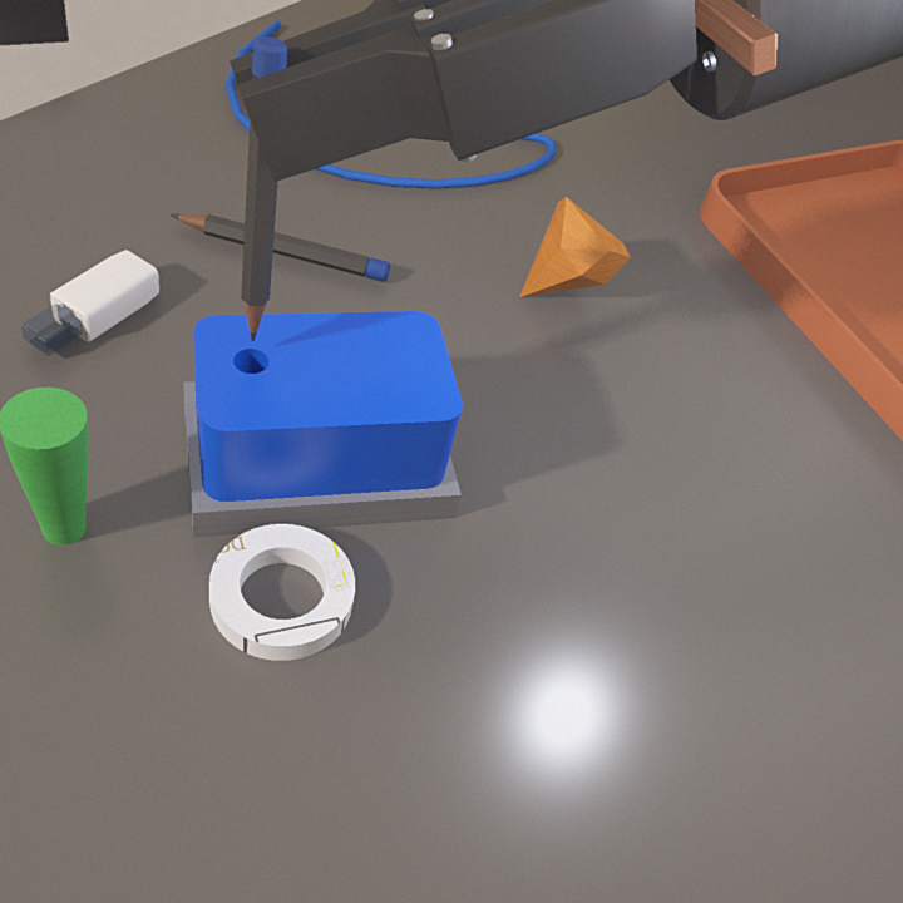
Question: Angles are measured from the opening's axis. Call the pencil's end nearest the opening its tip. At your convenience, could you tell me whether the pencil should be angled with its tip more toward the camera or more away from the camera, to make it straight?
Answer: Away
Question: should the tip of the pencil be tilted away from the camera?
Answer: yes
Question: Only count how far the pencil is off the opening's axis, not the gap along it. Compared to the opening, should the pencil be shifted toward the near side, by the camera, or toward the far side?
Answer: Toward the near side, 4 mm.
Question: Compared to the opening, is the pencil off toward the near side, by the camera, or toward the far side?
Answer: Toward the far side, 4 mm.
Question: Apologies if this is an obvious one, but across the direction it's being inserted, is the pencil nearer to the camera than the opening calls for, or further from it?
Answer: further
